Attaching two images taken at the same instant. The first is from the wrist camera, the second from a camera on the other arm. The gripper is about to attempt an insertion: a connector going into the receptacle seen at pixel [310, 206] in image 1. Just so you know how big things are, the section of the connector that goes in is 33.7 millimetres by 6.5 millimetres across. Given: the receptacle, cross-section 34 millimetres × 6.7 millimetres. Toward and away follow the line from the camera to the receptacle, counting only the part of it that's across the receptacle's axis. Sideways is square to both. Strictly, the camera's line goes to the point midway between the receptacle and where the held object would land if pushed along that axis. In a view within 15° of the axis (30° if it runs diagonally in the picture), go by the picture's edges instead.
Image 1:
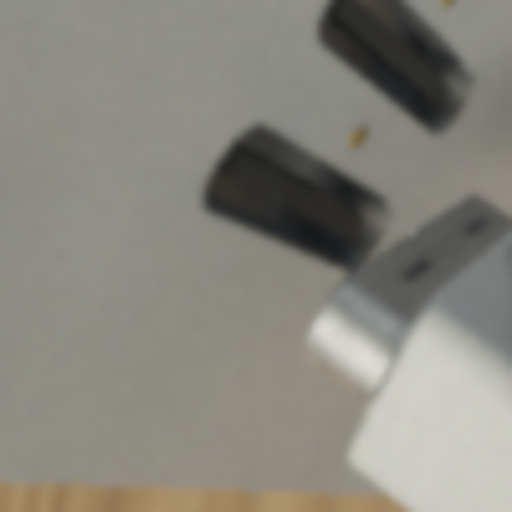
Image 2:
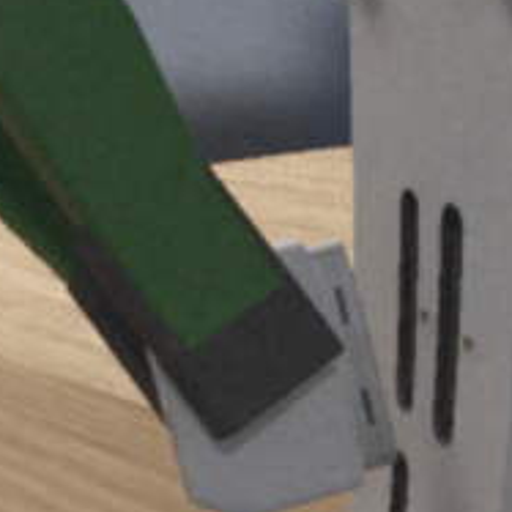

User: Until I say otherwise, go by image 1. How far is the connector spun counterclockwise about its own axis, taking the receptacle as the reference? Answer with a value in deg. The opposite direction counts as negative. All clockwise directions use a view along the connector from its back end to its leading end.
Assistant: 19
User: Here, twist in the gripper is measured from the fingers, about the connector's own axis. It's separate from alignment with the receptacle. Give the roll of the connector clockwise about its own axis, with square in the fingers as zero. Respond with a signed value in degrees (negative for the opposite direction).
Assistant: 8
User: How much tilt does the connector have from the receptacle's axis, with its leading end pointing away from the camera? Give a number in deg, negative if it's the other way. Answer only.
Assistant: -10
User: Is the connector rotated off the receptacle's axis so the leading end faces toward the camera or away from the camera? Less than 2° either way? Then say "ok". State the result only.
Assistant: Toward
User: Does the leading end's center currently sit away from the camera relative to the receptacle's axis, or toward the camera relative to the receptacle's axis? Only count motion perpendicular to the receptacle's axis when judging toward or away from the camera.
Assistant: Away
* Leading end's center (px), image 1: (399, 261)
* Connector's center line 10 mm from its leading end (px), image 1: (501, 335)
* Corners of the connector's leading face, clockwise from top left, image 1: (336, 279), (480, 185), (447, 248), (289, 364)
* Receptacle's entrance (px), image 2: (407, 303)
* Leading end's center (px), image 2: (367, 351)
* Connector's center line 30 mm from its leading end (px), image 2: (170, 406)
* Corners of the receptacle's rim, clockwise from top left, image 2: (399, 185), (419, 192), (412, 419), (394, 403)
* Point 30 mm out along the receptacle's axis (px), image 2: (208, 322)
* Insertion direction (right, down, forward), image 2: [0.99, -0.11, 0.13]
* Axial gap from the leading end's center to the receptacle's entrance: 6 mm
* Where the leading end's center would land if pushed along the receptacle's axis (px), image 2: (406, 347)
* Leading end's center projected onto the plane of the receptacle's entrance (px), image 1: (341, 218)
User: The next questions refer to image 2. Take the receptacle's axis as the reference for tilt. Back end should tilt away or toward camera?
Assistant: toward
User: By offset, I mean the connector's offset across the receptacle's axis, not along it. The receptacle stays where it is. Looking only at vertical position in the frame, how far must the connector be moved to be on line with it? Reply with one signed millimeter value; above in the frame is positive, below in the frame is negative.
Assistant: +6 mm
